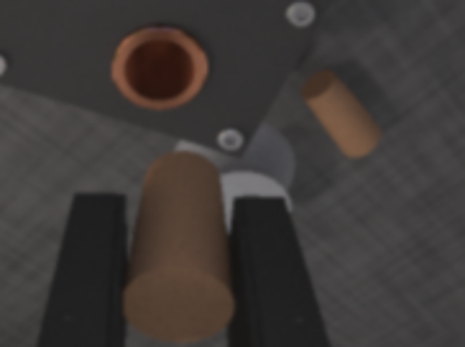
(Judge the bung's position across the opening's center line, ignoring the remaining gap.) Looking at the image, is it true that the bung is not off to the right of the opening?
No
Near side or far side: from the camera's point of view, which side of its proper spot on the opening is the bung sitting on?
Far side
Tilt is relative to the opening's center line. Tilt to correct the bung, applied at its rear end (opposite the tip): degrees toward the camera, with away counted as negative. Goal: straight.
-2°
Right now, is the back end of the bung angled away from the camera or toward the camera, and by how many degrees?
Toward the camera, 2 degrees
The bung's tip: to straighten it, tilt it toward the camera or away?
Toward, by 2°.
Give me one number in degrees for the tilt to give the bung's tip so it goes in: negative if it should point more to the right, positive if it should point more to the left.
+3°
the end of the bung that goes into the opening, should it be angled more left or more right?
left
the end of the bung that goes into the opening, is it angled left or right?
right
